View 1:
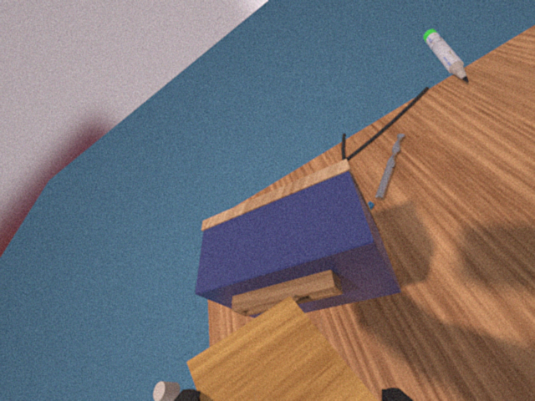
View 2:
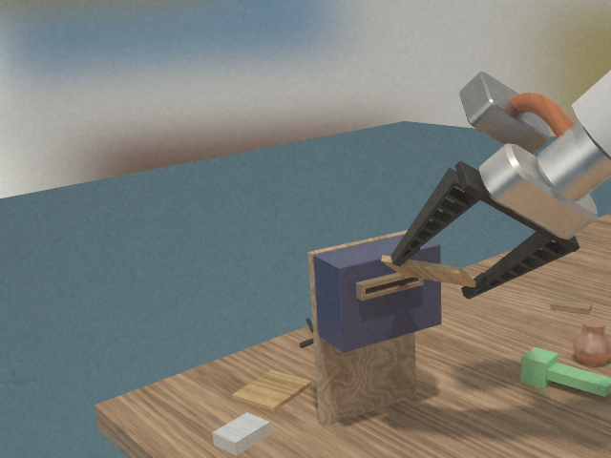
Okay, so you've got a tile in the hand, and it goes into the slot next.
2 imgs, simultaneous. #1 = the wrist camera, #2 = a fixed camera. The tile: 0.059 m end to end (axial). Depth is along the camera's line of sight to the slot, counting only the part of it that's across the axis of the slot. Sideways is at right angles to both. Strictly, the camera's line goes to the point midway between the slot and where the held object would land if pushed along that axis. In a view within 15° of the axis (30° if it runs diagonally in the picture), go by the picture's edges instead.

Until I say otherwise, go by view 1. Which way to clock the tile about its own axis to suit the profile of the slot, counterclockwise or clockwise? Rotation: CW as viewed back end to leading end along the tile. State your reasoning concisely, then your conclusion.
Across its leading end, its midline runs from [187, 364] to [289, 298]
Matched to the slot, that would run from [204, 372] to [282, 285]
So it's rolled about 32° clockwise
So: counterclockwise
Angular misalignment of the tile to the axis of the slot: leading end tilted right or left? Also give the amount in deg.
31 degrees left
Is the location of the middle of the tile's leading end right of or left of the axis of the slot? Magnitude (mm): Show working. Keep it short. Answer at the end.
Leading end at [243, 328], slot at [284, 303]
Gap along the axis ≈ 14.5 mm
Pushed straight in, it lands at [244, 294]
Its miss has a component of 40.2 px left
Scale that way ≈ 2.02 px/mm
Offset = 40.2 / 2.02 = 19.9 mm
So: 19.9 mm left
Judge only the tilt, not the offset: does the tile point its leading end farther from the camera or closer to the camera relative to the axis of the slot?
farther
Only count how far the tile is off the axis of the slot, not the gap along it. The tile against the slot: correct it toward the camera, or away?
away
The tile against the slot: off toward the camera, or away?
toward the camera
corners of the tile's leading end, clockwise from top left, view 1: [186, 361], [289, 295], [289, 301], [189, 366]
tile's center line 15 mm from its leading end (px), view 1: [261, 359]
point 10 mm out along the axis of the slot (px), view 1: [286, 324]
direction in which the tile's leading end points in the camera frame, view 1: [-0.55, -0.46, 0.70]
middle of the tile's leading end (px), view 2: [392, 265]
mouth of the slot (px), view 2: [393, 285]
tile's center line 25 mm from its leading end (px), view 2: [423, 270]
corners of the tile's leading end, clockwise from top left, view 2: [382, 254], [402, 269], [401, 275], [380, 260]
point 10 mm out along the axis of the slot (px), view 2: [400, 288]
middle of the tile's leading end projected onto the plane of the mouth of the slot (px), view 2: [381, 260]
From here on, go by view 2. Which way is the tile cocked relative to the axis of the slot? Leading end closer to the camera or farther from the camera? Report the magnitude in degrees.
31 degrees closer
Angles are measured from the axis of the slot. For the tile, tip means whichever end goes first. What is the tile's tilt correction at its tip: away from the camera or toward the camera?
The tip needs 31° away from the camera.
